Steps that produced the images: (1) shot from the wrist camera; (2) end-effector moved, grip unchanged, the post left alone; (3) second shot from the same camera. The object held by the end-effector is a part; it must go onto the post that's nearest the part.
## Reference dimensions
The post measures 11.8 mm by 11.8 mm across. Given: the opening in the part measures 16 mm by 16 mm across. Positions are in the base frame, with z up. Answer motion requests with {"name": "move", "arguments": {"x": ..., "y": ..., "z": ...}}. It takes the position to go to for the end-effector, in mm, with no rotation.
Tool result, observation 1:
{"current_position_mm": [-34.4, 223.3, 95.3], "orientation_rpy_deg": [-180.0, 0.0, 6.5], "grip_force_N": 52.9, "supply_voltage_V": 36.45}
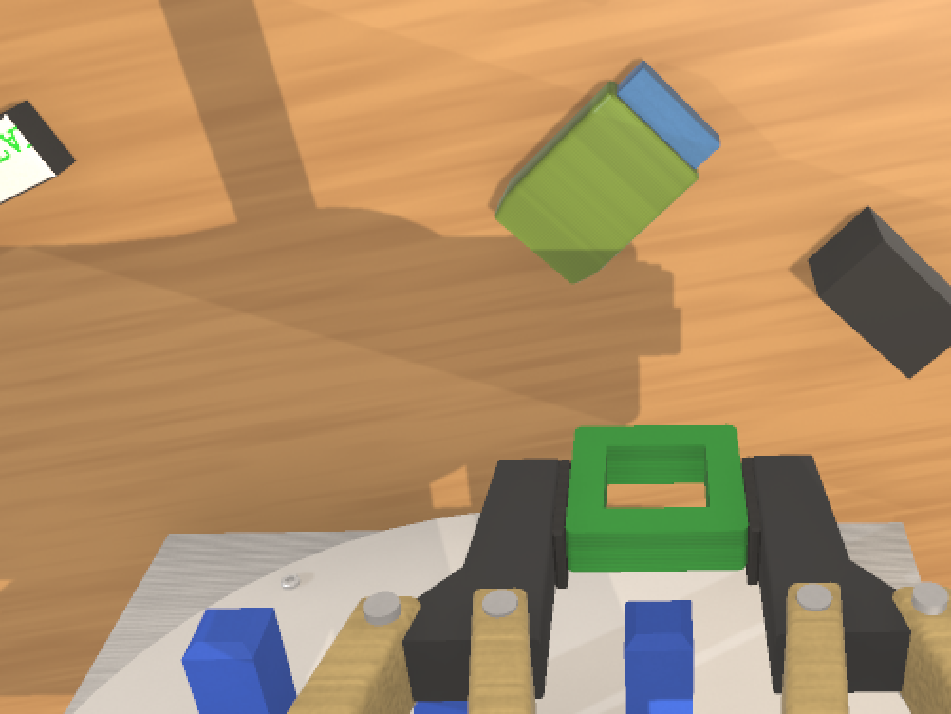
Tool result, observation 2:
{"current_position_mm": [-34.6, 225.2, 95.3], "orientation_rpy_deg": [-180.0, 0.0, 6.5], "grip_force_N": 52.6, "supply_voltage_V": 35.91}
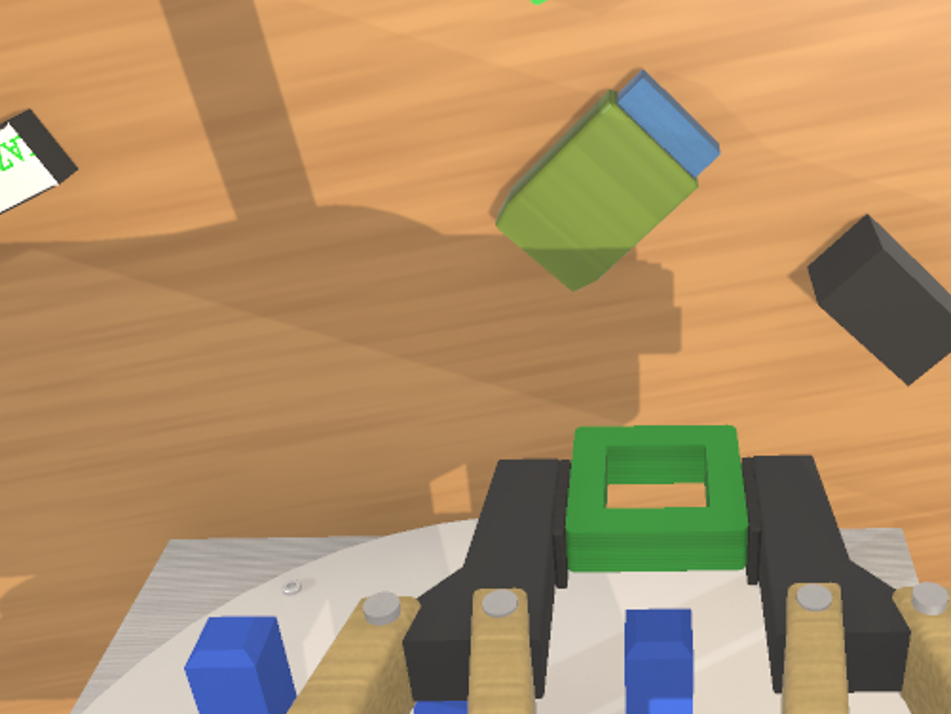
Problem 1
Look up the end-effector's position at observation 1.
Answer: [-34.4, 223.3, 95.3]

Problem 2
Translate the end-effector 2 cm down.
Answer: {"name": "move", "arguments": {"x": -34.6, "y": 225.2, "z": 75.3}}
